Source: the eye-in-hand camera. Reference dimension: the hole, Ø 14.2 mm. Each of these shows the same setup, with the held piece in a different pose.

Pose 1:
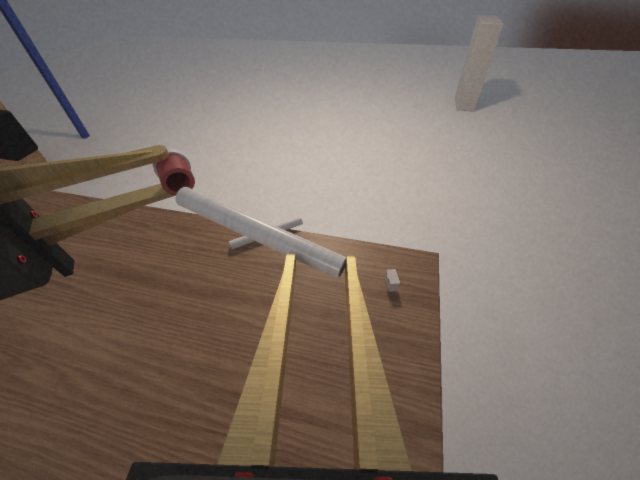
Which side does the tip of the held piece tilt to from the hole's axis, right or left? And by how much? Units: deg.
Left, 33°

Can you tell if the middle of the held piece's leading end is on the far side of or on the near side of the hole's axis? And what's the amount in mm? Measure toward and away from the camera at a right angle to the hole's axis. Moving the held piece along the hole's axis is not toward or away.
Far side, 2 mm

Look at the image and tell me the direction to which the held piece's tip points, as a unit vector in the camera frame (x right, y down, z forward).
[-0.89, -0.39, 0.26]

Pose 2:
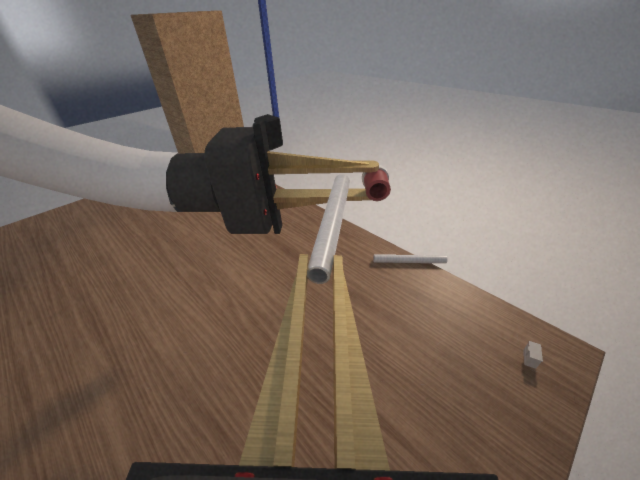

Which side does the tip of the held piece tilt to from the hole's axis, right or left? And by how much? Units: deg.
Right, 7°

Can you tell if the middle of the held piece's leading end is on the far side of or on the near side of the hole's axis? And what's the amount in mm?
Near side, 16 mm

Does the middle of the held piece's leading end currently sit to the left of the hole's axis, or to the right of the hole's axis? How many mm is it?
Left, 27 mm

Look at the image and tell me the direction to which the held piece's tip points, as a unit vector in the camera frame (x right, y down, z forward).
[0.17, -0.59, 0.79]

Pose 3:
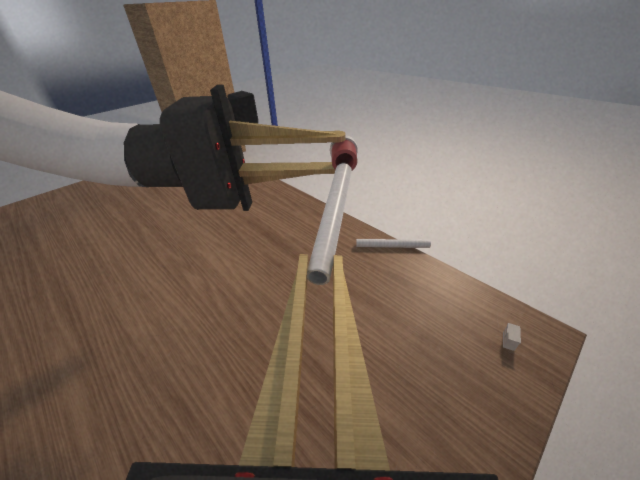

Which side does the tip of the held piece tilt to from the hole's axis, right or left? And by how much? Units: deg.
Right, 9°

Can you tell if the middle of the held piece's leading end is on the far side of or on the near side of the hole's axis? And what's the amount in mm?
Far side, 3 mm

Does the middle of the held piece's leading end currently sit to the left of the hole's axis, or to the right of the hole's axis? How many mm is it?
Left, 1 mm

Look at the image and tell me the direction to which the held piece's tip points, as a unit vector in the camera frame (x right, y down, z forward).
[0.18, -0.66, 0.73]

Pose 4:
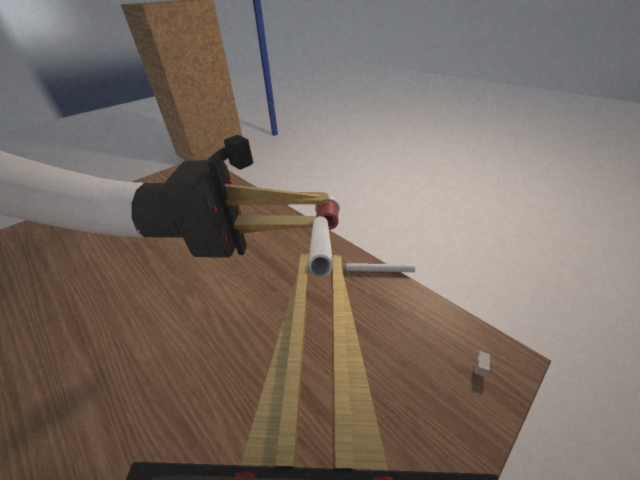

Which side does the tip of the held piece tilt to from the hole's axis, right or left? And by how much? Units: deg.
Left, 1°

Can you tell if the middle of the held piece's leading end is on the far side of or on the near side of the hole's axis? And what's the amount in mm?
Near side, 6 mm

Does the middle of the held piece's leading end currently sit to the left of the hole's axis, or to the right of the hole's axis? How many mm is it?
Left, 6 mm

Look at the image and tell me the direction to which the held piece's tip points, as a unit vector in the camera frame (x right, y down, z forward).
[0.00, -0.25, 0.97]

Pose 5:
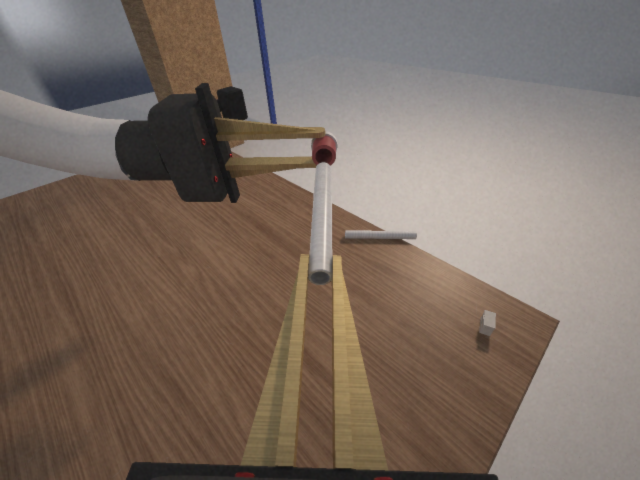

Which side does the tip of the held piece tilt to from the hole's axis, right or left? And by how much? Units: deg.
0°

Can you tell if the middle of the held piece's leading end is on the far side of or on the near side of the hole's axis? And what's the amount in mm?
0 mm

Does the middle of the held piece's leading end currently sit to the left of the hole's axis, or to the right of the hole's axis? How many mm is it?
0 mm

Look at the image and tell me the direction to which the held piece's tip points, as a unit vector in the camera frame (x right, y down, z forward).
[0.02, -0.67, 0.74]

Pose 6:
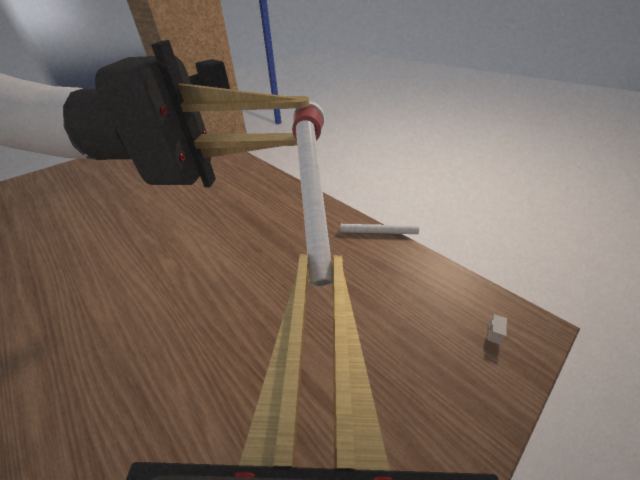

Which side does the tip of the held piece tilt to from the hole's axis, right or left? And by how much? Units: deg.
Left, 13°

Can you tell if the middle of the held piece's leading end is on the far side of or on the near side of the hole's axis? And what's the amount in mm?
Near side, 4 mm

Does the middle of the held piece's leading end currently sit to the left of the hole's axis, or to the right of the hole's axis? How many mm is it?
Left, 1 mm

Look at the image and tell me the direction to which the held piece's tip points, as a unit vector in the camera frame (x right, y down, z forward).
[-0.10, -0.90, 0.43]

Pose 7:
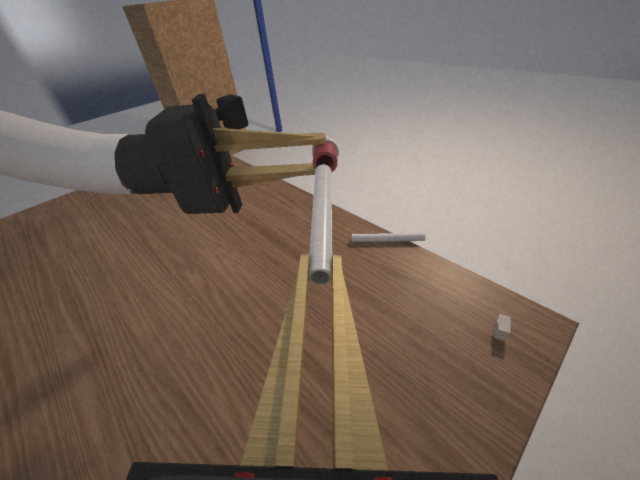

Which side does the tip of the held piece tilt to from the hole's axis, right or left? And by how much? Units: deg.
0°

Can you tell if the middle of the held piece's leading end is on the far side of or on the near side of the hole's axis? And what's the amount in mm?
Far side, 1 mm

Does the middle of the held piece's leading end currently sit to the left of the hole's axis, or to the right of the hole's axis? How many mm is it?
Left, 1 mm

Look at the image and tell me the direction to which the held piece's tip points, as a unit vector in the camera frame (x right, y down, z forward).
[0.02, -0.66, 0.75]
